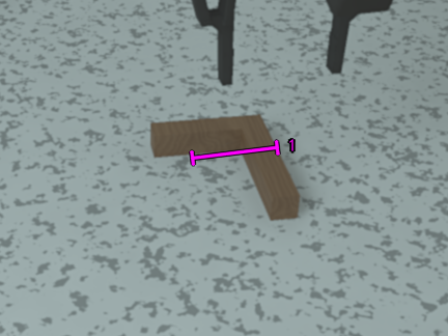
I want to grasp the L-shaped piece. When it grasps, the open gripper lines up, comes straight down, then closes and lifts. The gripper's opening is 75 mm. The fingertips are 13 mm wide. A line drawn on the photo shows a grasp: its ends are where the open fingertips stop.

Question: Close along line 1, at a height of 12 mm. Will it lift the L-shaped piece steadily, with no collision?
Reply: Yes
